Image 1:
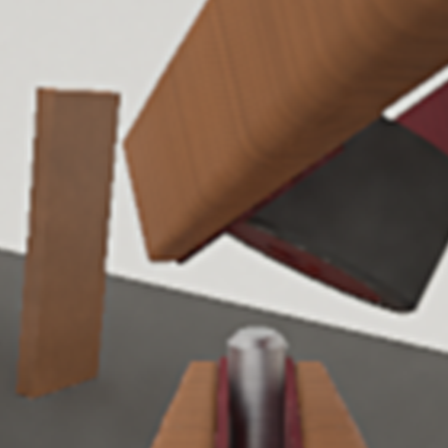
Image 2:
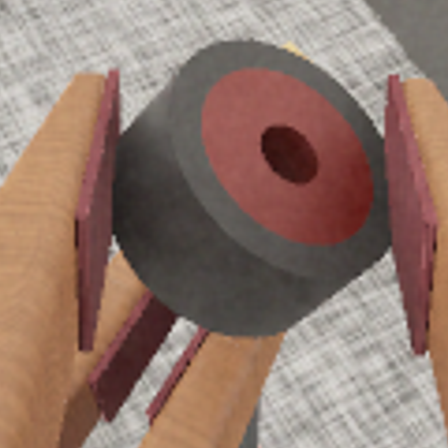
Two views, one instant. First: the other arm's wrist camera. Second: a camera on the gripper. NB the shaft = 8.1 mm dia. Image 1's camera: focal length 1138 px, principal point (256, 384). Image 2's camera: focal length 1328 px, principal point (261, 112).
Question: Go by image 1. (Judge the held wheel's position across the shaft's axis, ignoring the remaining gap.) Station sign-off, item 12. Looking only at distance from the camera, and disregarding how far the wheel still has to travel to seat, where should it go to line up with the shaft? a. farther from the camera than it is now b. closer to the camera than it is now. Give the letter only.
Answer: a

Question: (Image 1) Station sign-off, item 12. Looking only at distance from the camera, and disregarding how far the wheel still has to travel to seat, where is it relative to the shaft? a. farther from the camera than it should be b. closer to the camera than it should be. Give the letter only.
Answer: b

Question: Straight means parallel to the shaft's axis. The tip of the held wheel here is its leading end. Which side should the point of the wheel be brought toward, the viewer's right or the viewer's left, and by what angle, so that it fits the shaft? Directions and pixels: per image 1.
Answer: The viewer's right, 26°

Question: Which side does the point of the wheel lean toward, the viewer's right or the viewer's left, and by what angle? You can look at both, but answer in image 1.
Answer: The viewer's left, 26°

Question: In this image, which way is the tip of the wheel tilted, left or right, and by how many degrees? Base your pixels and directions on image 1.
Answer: Left, 26 degrees

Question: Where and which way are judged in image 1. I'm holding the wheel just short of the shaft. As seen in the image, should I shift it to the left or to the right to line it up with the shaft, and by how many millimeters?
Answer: To the left, 5 mm

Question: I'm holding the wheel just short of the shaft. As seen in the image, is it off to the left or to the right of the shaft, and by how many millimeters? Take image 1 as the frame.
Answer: To the right, 5 mm

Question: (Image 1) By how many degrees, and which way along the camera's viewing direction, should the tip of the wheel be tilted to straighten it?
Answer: 17° away from the camera

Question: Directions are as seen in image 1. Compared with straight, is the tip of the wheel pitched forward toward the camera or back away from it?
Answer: The tip is pitched forward toward the camera.

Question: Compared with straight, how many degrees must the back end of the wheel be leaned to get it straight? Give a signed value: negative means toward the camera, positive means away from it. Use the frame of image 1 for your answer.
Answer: -17°
